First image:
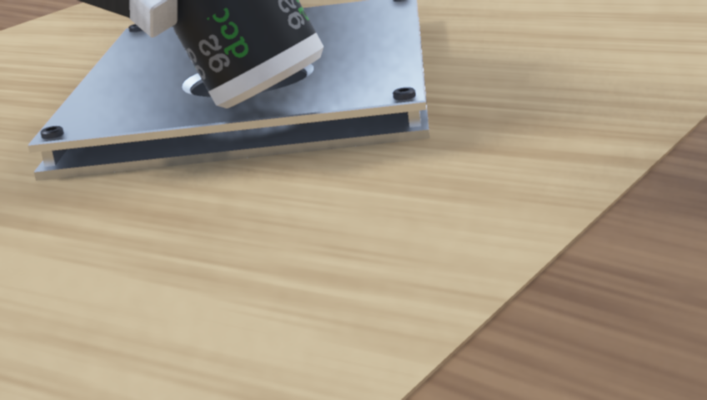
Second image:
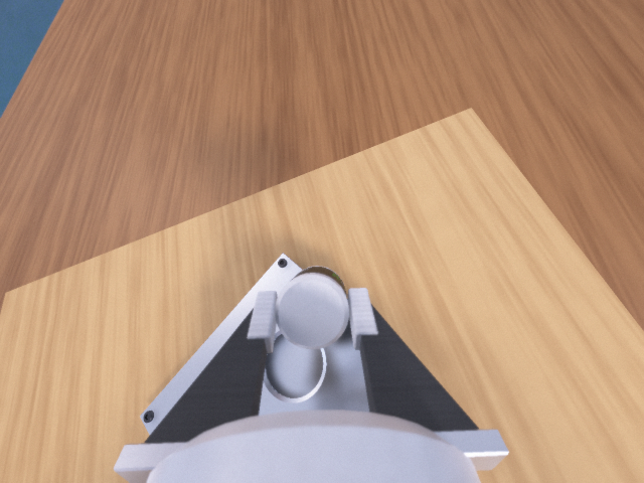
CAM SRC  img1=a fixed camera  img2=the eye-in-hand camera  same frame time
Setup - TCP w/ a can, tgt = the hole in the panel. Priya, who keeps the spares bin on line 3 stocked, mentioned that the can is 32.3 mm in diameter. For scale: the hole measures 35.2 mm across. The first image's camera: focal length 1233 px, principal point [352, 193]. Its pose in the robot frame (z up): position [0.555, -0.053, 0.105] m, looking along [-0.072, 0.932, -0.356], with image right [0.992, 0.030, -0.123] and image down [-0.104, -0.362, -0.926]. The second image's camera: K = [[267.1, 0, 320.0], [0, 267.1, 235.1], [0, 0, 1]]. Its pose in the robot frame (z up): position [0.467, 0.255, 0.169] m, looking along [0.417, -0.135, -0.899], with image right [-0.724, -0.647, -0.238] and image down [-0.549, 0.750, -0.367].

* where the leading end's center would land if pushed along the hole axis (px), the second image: [321, 295]
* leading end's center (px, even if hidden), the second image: [317, 293]
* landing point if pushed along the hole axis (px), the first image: [277, 111]
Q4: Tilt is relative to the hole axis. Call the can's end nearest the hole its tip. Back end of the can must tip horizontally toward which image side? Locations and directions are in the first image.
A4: Right
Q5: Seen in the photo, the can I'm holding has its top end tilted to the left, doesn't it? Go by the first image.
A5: Yes
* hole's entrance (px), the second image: [292, 363]
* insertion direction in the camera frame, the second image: [0.24, 0.37, 0.90]
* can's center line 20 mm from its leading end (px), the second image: [315, 301]
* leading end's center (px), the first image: [273, 82]
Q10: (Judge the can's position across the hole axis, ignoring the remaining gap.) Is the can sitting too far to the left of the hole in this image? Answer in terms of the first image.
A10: No
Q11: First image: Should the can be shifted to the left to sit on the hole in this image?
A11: Yes
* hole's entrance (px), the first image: [248, 76]
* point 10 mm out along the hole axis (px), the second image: [286, 364]
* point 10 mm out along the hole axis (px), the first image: [242, 44]
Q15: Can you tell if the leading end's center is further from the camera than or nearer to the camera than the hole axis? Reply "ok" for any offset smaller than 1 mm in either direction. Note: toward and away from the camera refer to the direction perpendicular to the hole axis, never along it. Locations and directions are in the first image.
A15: nearer
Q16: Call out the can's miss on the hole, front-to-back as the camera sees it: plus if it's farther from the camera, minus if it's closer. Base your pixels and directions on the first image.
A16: -40.1 mm
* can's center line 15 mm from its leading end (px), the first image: [245, 32]
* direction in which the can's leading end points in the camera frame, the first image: [0.47, 0.87, 0.15]
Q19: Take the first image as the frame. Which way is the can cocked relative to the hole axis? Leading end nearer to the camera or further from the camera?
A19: nearer
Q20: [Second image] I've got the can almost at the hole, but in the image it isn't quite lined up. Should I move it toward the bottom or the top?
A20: bottom
